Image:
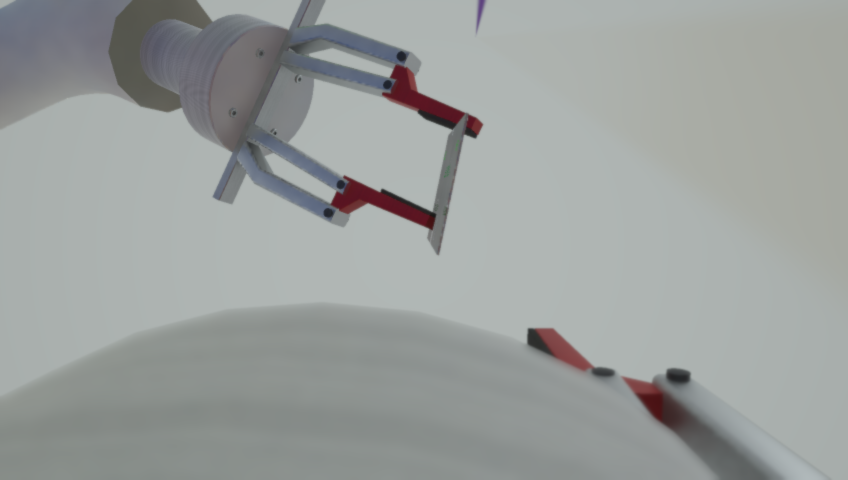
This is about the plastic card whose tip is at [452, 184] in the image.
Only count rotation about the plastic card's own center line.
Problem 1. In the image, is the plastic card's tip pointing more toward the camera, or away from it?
Toward
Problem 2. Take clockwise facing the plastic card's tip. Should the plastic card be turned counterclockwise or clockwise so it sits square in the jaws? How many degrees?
Clockwise, 13.9 degrees
